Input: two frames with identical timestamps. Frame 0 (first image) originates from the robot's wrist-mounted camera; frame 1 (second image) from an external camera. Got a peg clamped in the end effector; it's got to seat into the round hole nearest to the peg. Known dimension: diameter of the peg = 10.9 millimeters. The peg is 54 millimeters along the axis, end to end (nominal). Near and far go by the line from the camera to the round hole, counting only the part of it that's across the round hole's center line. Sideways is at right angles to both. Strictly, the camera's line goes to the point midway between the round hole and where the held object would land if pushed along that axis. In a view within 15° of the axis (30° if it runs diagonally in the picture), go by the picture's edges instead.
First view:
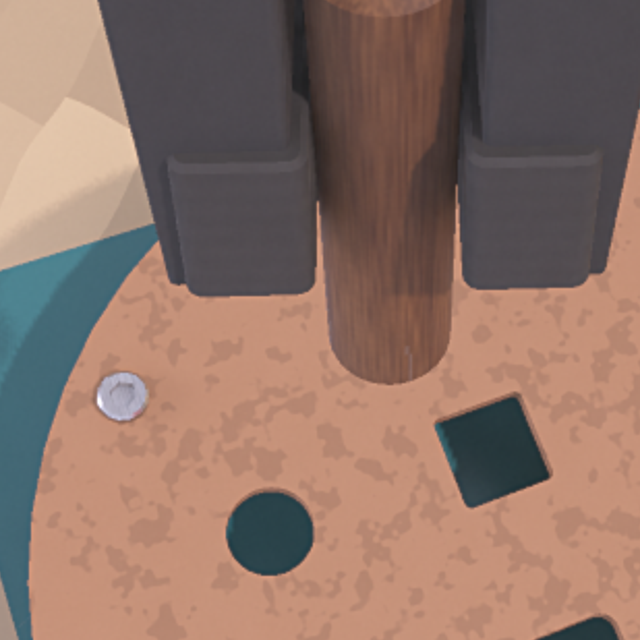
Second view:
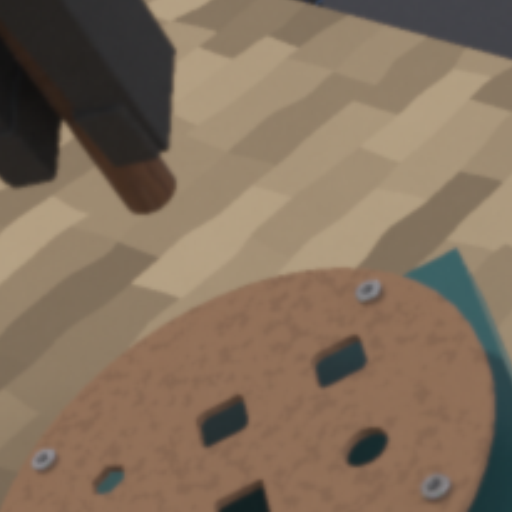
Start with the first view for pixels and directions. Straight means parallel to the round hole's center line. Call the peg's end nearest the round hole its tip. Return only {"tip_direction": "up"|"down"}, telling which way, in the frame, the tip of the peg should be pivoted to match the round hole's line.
{"tip_direction": "up"}
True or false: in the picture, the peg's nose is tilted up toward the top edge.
False
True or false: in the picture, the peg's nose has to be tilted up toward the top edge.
True
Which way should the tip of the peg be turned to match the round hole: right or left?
Left
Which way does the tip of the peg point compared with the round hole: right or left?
Right
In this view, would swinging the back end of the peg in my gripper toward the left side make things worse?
Yes
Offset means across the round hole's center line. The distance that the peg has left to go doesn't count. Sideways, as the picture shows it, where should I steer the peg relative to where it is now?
Further left
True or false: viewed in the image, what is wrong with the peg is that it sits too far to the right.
True
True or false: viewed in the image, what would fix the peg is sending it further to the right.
False
